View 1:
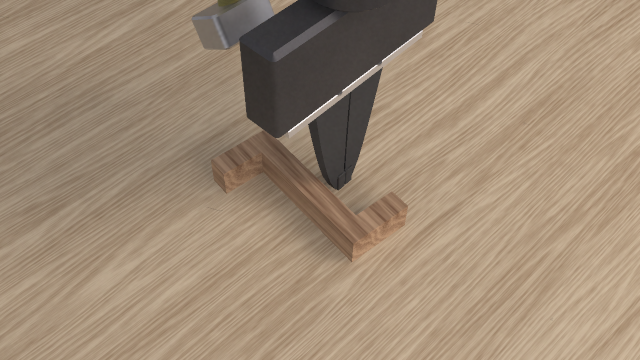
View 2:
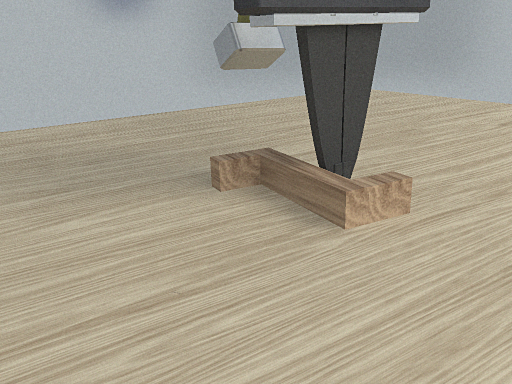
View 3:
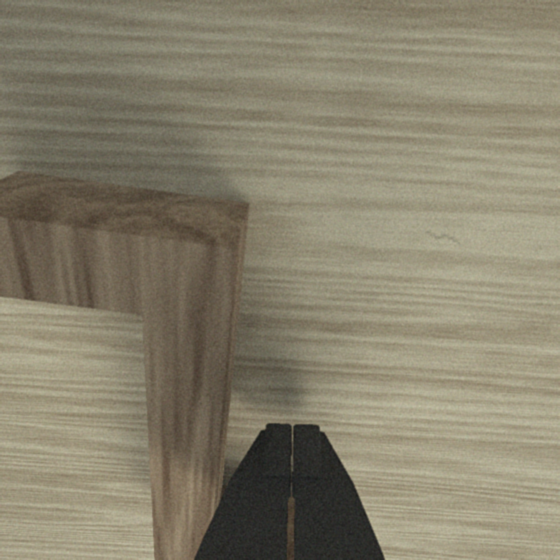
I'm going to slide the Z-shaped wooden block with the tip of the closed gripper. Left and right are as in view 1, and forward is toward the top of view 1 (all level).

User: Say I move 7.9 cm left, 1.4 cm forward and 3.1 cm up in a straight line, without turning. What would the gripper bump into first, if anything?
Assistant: The Z-shaped wooden block
